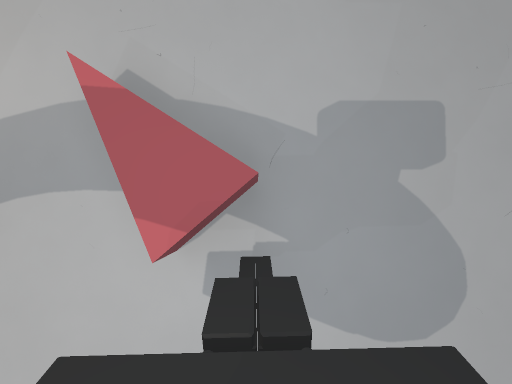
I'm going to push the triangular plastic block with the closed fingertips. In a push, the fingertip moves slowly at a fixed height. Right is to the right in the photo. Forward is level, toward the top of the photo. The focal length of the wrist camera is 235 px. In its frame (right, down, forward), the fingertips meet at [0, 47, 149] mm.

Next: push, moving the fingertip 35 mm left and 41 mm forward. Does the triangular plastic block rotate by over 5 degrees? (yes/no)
no

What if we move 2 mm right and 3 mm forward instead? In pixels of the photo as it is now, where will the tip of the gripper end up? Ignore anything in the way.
[259, 260]
